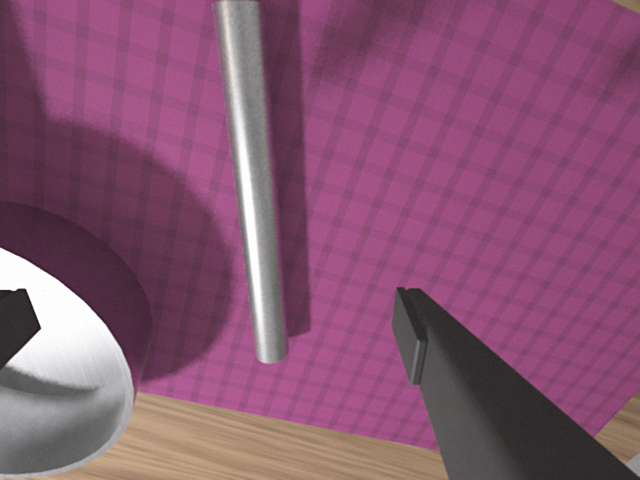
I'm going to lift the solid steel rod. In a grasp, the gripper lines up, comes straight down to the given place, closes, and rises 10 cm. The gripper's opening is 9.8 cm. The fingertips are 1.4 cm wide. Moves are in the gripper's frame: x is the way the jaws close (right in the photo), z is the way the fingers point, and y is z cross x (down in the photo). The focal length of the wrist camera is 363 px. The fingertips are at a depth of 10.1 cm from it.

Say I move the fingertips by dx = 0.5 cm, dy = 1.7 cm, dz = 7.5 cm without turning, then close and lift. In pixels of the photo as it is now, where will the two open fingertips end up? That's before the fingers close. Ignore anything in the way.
[163, 244] and [366, 244]

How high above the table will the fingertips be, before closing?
1.2 cm

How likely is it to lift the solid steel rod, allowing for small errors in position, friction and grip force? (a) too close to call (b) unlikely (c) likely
a

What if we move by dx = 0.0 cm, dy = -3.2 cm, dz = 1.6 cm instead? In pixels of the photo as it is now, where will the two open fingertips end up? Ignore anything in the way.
[37, 177] and [393, 180]
